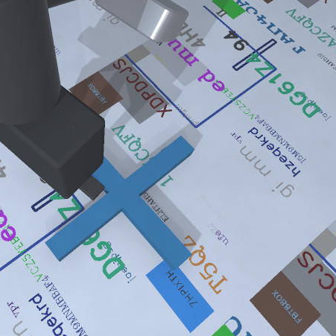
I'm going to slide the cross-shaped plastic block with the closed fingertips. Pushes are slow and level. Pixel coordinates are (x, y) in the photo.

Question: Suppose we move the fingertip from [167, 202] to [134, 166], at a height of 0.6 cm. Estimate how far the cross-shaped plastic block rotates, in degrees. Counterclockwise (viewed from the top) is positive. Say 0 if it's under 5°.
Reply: 24
